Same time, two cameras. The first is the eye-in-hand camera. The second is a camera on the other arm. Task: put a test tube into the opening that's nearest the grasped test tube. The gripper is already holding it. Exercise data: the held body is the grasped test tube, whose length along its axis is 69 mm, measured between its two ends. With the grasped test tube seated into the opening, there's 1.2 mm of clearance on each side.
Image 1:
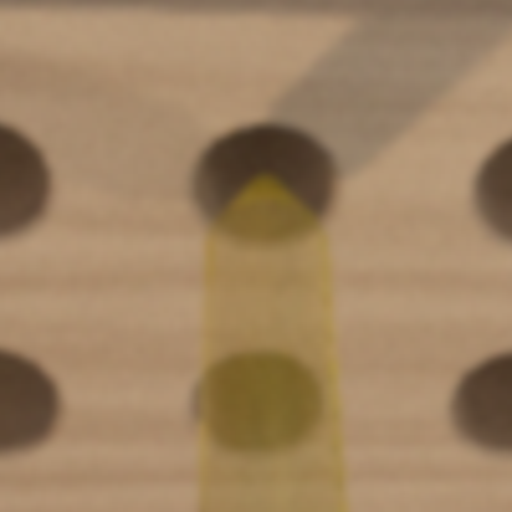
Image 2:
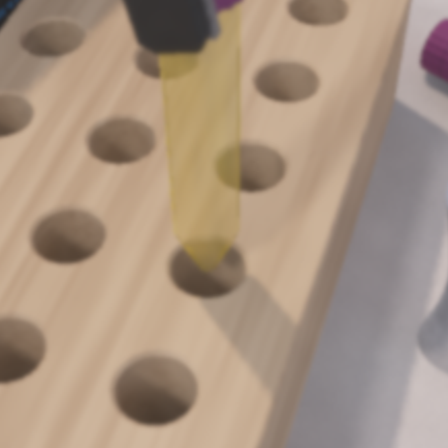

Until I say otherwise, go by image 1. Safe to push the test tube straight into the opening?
Yes. It's lined up and straight, so push it straight in.
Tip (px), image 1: x=265, y=188
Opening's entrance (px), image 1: x=265, y=187
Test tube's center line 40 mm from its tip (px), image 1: x=272, y=474
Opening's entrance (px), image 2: x=207, y=266
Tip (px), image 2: x=207, y=265
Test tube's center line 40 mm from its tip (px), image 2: x=200, y=79
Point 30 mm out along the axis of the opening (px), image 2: x=203, y=134
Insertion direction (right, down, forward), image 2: [0.03, 0.59, 0.81]
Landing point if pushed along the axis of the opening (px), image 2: x=207, y=266
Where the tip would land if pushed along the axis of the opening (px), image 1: x=265, y=187
